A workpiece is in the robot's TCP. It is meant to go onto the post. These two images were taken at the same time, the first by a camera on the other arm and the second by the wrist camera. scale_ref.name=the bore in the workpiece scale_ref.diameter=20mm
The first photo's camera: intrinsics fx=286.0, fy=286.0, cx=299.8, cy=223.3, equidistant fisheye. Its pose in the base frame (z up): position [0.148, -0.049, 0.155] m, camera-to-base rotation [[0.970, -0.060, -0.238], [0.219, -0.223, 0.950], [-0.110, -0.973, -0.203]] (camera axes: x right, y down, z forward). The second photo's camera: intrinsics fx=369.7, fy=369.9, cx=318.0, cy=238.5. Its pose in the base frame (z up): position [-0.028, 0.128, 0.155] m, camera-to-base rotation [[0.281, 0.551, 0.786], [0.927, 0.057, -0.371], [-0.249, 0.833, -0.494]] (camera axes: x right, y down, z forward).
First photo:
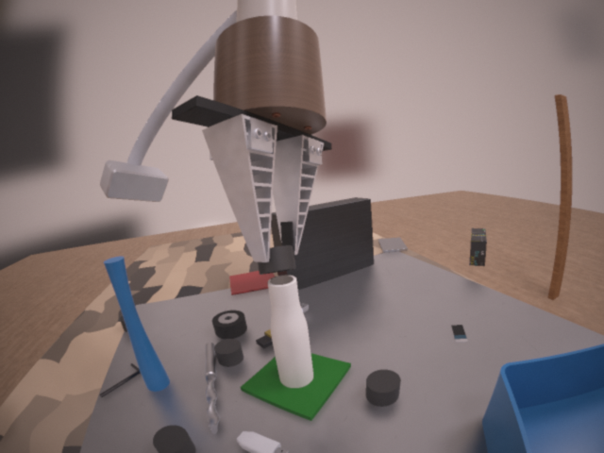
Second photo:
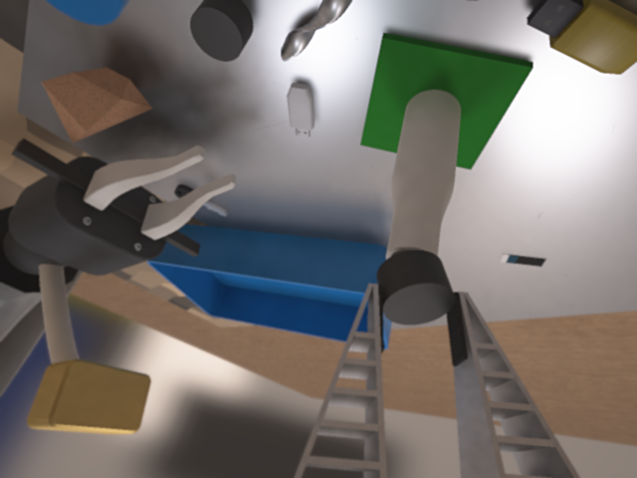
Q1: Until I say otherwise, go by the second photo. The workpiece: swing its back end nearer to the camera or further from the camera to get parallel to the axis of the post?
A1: further
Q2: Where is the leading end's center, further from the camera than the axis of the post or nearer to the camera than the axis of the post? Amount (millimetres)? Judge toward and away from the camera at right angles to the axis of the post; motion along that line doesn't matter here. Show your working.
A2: The second photo: leading end at (409, 271), post at (410, 260)
The first photo: leading end at (277, 271), post at (281, 280)
Let g be the gap along the axis, d the offset away from the second photo's camera, and s the offset to the right in the second photo
s ≈ -0.1 mm
In the second photo it looks 4.1 mm out along the axis: 0.87 g + 0.49 d = 4.1
In the first photo it looks -1.7 mm across the axis (right is positive): 0.88 d + 0.47 s = -1.7
Solving: g = 5.8 mm, d = -1.9 mm
=> nearer, 1.9 mm
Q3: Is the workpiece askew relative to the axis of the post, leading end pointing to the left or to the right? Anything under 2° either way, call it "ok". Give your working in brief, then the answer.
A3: Leading end at (409, 271)
10 mm back along its center line: (415, 294)
If it were straight, that would be at (405, 297)
The difference has a component of 9.7 px to the right
At about 3.05 px/mm, that's 9.7 / 3.05 = 3.2 mm
Its back end leans asin(3.2 / 10) = 19° that way, so its leading end points to the left
=> left
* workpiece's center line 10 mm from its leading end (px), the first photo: (275, 256)
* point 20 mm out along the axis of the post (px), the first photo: (277, 250)
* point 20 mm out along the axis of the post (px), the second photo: (403, 311)
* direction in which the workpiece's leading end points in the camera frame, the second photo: [-0.05, -0.70, 0.71]
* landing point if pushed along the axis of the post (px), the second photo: (411, 258)
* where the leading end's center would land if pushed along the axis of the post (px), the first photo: (279, 280)
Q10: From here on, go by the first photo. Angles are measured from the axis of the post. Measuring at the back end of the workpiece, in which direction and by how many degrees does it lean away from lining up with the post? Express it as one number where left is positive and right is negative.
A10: +2°
